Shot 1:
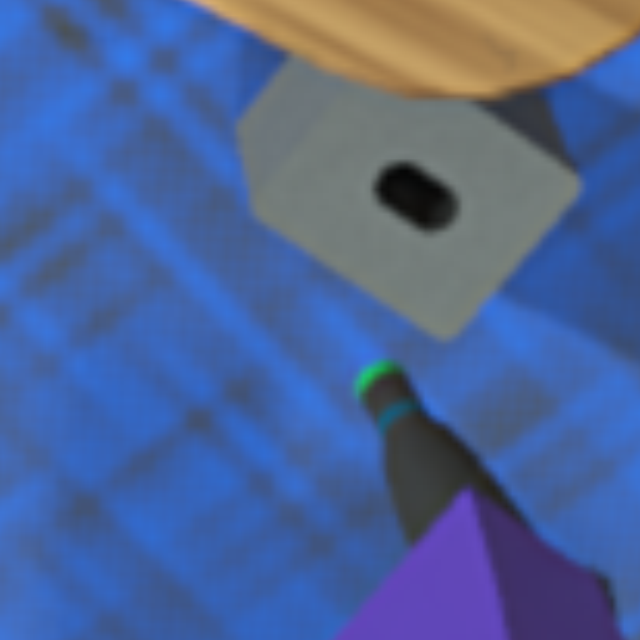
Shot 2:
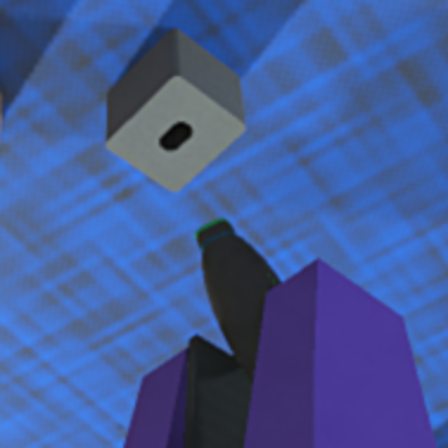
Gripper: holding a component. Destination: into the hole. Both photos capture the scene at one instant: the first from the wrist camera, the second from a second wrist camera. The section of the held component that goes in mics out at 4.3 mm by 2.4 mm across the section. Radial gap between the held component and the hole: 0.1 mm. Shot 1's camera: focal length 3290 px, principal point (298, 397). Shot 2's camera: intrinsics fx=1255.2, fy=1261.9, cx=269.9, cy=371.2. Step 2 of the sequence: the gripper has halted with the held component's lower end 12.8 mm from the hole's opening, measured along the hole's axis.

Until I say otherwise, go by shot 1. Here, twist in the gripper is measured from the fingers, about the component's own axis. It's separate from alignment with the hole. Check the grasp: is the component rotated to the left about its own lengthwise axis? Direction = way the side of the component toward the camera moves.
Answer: no
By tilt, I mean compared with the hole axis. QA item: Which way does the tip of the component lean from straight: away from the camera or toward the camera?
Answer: The tip leans 13° toward the camera.
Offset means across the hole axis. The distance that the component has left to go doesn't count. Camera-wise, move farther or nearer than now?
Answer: Nearer
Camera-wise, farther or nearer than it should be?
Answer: Farther
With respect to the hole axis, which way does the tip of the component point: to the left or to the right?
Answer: left
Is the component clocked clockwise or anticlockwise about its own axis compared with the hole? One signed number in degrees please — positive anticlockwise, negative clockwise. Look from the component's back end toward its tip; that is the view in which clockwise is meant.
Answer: -28
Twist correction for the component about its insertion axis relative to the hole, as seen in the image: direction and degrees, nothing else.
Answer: counterclockwise 28°
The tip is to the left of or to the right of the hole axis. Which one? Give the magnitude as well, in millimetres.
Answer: 3.7 mm left
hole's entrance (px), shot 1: (416, 197)
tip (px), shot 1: (387, 394)
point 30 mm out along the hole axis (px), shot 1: (508, 510)
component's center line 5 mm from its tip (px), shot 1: (425, 461)
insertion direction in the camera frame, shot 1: [-0.09, -0.48, 0.87]
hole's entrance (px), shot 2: (175, 136)
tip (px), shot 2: (212, 231)
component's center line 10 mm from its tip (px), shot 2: (236, 276)
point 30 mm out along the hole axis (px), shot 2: (185, 323)
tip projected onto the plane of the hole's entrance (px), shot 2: (207, 158)
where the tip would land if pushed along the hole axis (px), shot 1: (357, 270)
